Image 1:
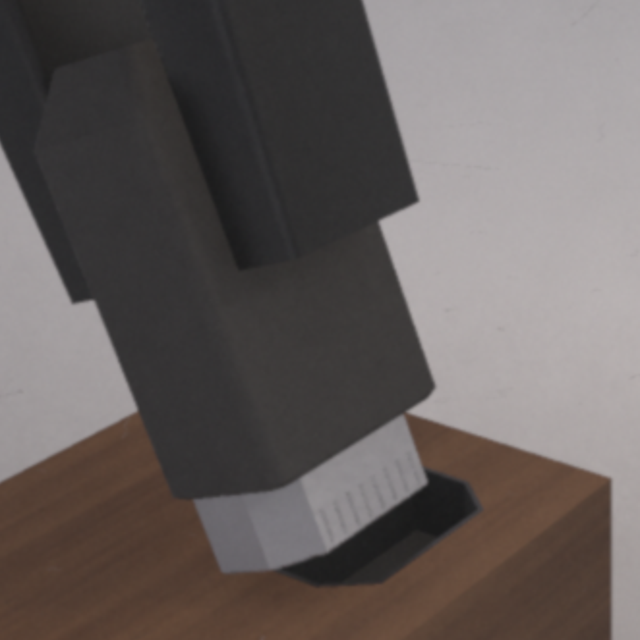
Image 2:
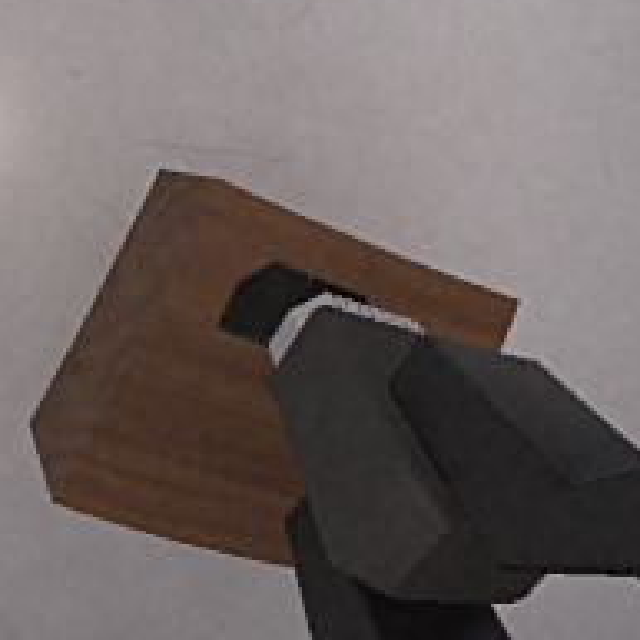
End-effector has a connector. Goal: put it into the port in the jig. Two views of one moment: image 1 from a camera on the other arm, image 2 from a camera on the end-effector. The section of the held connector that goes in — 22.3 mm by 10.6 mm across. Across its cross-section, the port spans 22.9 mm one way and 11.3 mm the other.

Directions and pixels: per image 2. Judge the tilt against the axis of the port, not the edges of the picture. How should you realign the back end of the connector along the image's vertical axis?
Tilt it up

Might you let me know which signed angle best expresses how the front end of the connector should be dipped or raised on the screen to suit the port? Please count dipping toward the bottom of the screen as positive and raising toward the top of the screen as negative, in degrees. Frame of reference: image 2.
+18.3°

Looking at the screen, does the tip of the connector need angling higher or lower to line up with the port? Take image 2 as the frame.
Lower

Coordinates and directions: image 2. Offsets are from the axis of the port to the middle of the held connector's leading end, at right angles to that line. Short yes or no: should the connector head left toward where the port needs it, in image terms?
Yes

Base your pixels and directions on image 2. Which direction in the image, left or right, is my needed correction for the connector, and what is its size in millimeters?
Left, 6 mm

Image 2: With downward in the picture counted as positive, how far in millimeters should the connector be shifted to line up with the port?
-3 mm

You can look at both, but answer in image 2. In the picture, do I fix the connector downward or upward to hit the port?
Fix it upward in the picture.

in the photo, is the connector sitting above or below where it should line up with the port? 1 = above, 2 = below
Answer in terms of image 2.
2

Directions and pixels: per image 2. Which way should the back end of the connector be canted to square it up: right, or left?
It should be canted right.

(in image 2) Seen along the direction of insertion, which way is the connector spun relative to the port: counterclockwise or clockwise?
It's spun counterclockwise.

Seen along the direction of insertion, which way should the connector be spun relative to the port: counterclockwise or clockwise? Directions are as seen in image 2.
It should be spun clockwise.

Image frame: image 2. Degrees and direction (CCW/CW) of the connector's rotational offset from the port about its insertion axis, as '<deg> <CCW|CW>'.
2.7 CCW
